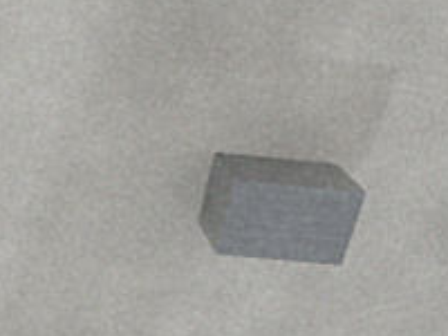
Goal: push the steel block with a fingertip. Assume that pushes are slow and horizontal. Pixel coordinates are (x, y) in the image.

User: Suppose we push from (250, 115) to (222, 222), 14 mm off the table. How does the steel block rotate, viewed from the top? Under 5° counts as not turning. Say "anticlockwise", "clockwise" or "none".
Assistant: anticlockwise
